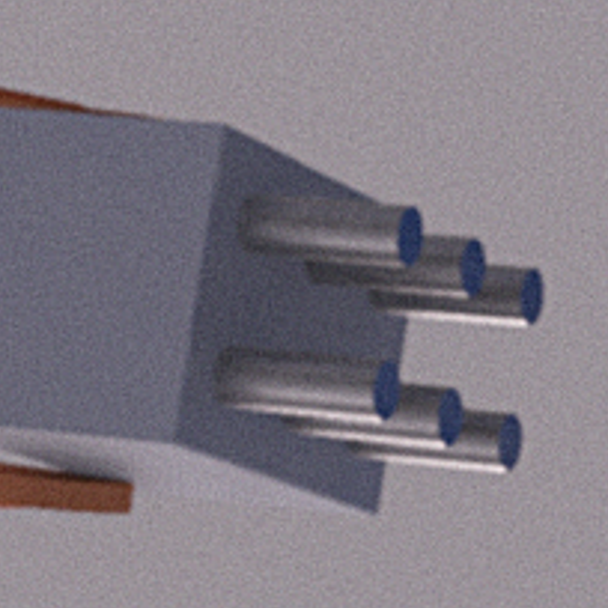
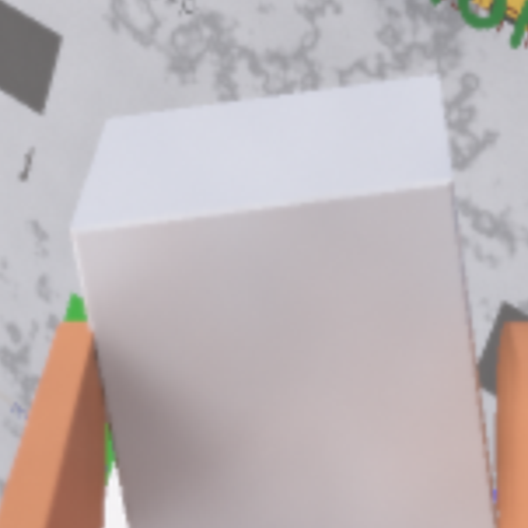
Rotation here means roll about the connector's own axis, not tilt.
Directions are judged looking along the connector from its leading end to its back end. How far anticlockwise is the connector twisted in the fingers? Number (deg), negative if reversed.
-8
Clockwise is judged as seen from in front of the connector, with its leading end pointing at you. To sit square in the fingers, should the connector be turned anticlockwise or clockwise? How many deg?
anticlockwise, 8°
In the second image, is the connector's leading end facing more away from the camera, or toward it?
away
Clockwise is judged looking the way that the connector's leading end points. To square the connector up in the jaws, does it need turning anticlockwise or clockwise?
clockwise
